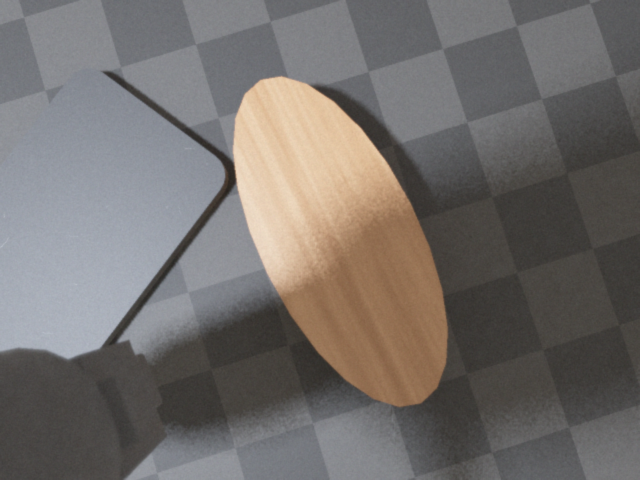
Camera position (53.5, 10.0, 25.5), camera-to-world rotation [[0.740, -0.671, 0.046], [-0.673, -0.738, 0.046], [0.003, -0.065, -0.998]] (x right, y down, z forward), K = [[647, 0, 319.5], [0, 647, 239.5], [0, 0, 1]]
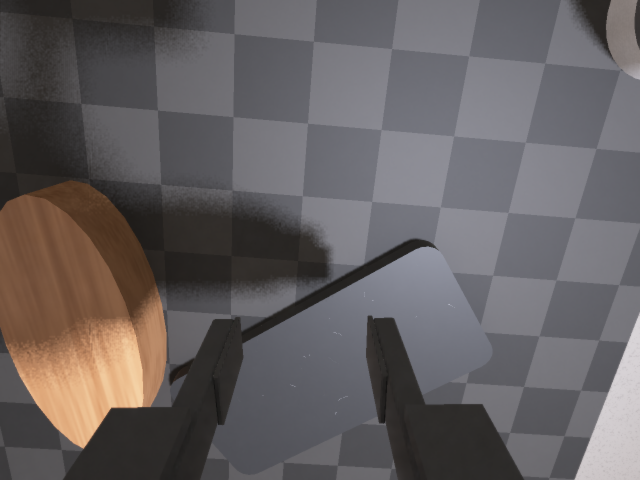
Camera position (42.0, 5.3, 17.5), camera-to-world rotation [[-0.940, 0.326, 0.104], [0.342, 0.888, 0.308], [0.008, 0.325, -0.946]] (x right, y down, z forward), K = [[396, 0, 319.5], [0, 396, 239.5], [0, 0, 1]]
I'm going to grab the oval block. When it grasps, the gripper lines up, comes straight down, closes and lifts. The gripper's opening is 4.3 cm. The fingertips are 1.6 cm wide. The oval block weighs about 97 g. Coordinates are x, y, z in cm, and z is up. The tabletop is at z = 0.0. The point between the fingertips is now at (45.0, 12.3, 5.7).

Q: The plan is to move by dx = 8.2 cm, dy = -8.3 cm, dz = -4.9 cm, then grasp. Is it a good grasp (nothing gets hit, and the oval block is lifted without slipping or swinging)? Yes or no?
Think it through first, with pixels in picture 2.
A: Open fingertips: (1, 169) and (104, 168)
Their height above the table: 0.8 cm
Way in: clear.
The fingers overlap it by 2.1 cm from their tips.
They only catch its edge, so the first finger pushes it aside.
Answer: No
